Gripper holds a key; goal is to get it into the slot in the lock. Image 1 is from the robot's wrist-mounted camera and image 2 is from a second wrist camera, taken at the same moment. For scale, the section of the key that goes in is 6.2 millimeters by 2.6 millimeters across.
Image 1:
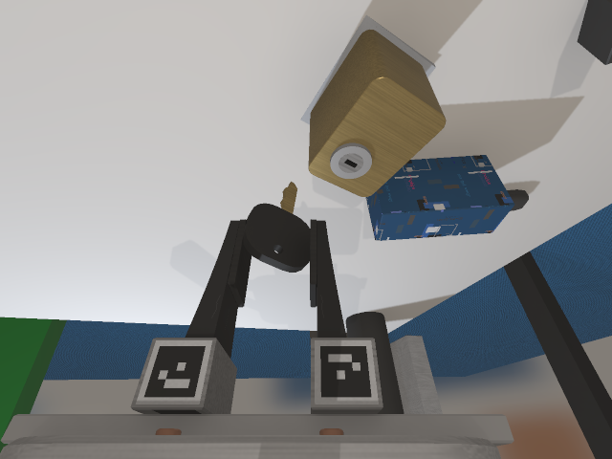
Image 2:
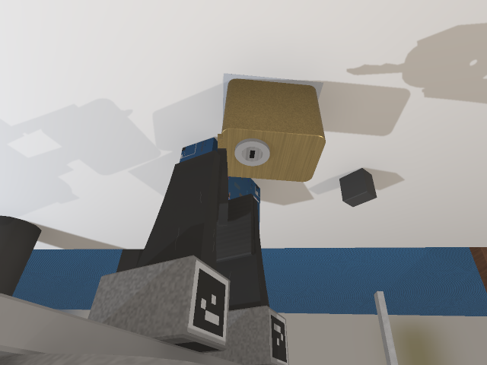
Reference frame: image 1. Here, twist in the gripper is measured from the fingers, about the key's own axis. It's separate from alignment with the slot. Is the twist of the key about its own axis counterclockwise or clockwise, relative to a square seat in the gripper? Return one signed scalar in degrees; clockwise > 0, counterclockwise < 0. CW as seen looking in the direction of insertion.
31

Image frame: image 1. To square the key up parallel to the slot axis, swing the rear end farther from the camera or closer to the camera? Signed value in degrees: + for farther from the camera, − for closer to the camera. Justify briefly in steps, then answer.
If it were straight, the key would be seen about 44° from end-on
It's seen about 35° from end-on
Its rear end leans 44 - 35 = 9° closer to the camera, so its tip points farther from the camera
Final answer: 9

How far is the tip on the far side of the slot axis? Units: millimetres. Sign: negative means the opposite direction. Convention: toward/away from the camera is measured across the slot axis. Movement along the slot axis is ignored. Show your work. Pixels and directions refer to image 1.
Image 1: tip at [291, 184], slot at [351, 163]
Image 2: tip at [220, 135], slot at [252, 154]
Let g be the gap along the axis, d the offset away from image 1's camera, and s the offset to the right in image 1
s ≈ -28.9 mm
In image 1 it looks 6.2 mm out along the axis: 0.65 g + 0.75 d + 0.11 s = 6.2
In image 2 it looks -16.1 mm across the axis (right is positive): -0.88 d + 0.47 s = -16.1
Solving: g = 11.1 mm, d = 2.9 mm
Final answer: 2.9
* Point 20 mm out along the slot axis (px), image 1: [353, 192]
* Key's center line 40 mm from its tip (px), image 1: [278, 243]
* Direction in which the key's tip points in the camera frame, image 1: [0.07, -0.67, 0.74]
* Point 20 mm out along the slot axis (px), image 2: [251, 181]
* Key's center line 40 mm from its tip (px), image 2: [222, 194]
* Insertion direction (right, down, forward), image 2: [0.03, -0.77, 0.63]
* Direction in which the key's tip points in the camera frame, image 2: [-0.10, -0.68, 0.72]
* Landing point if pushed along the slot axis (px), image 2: [222, 120]
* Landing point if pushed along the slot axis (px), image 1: [292, 168]

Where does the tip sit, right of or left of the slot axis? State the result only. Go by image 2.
Left

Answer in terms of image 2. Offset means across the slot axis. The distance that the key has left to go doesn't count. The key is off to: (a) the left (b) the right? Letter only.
a
